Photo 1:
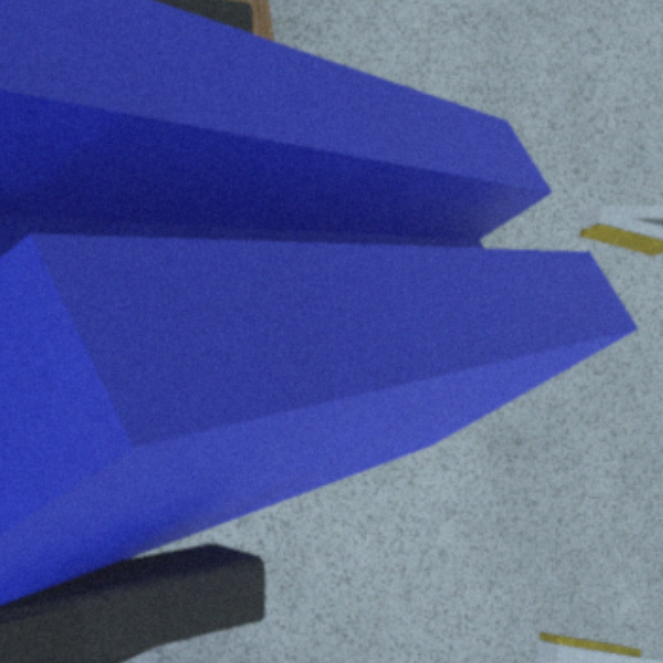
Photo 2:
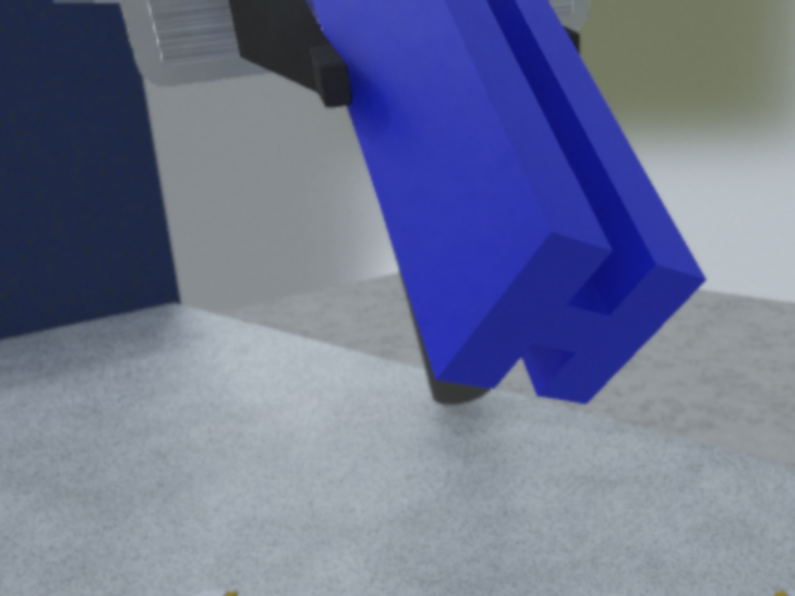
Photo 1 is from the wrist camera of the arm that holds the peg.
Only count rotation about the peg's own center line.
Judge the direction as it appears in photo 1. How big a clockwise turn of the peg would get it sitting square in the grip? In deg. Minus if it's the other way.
30
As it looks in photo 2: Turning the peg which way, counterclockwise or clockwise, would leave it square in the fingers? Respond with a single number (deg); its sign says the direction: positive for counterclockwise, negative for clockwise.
30
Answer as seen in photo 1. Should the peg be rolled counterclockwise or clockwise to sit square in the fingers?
Clockwise
